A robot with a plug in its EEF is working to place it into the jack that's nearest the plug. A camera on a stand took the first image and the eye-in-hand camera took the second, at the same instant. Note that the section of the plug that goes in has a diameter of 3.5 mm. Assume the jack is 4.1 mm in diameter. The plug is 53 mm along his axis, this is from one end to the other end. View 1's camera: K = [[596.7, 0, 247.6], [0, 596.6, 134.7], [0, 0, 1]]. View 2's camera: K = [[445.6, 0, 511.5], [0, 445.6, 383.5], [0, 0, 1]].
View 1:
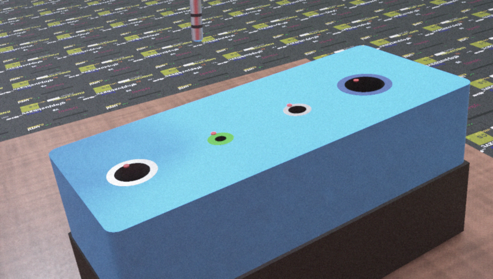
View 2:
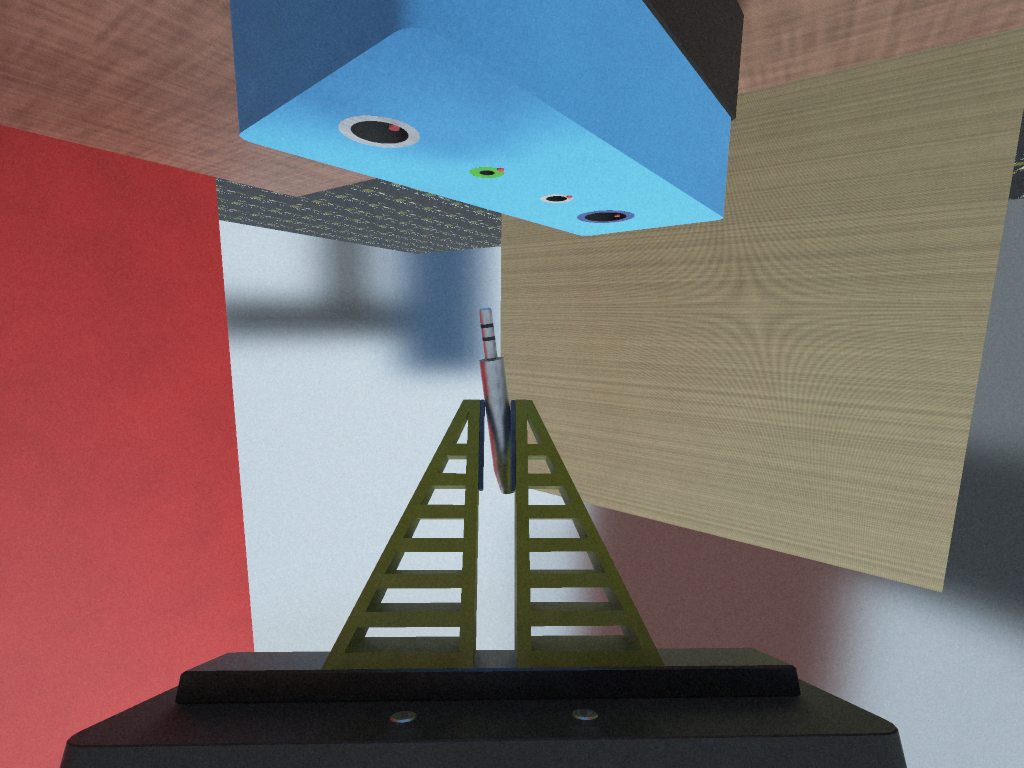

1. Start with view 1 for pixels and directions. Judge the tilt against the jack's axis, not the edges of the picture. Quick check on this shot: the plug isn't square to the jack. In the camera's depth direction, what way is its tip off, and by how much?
Toward the camera, 6.4°
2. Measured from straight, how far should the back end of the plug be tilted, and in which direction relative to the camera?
6.4°, toward the camera
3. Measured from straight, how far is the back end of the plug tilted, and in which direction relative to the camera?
6.4°, away from the camera
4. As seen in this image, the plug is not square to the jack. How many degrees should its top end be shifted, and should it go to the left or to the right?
4.9 degrees, to the left
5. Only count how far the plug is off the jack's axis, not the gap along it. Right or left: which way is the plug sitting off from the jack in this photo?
left
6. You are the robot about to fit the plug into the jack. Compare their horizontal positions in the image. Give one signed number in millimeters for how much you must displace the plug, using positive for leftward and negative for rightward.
-3 mm
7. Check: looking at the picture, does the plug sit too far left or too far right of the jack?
Too far left
